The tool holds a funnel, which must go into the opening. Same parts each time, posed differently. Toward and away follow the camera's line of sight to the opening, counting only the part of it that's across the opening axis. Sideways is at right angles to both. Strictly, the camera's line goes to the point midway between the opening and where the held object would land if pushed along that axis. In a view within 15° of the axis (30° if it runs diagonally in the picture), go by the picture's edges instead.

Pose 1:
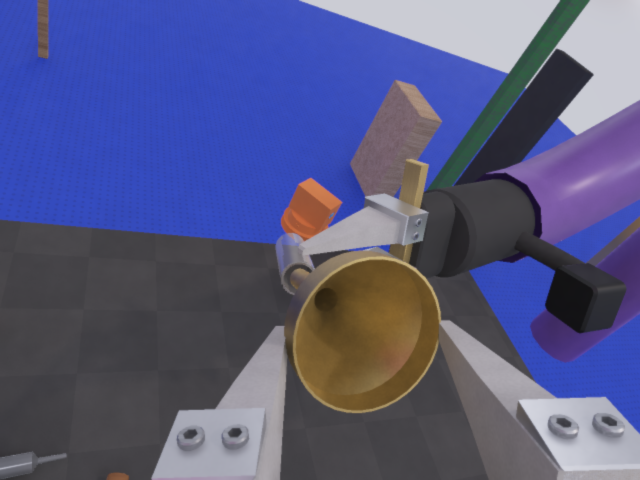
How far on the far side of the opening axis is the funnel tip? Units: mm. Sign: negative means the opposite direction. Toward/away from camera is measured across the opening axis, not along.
-3

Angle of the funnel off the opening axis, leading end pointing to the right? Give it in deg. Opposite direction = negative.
-13

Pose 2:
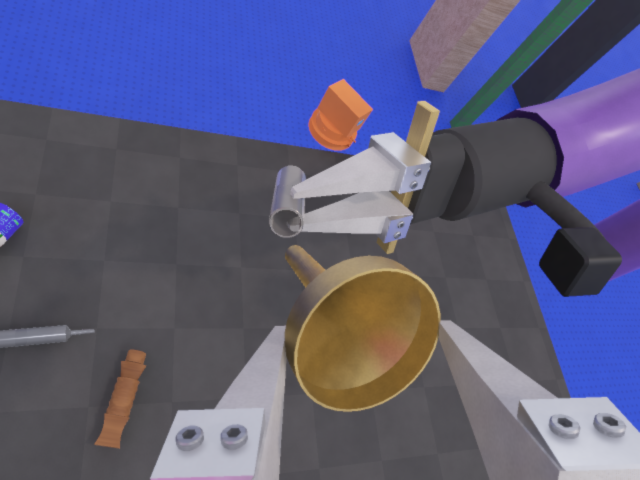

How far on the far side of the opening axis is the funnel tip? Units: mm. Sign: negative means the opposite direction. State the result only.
1

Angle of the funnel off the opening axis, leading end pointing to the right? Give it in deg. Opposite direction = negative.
-19

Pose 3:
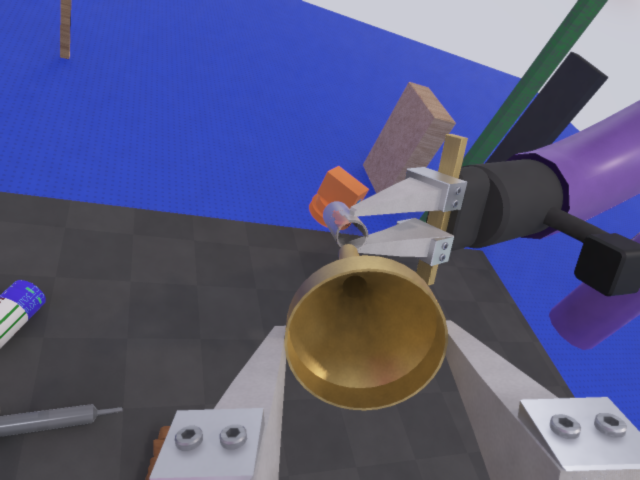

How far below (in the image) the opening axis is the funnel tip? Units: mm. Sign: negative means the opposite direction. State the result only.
0

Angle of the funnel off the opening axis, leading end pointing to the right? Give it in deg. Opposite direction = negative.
6

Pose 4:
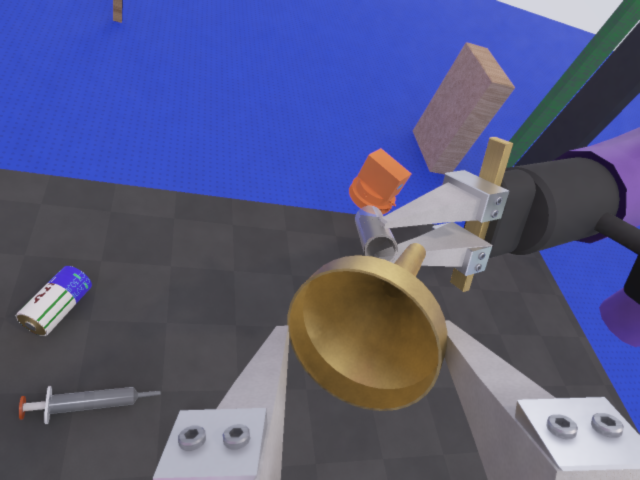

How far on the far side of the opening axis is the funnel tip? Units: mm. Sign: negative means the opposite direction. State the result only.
-4

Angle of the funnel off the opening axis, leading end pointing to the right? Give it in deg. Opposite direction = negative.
23
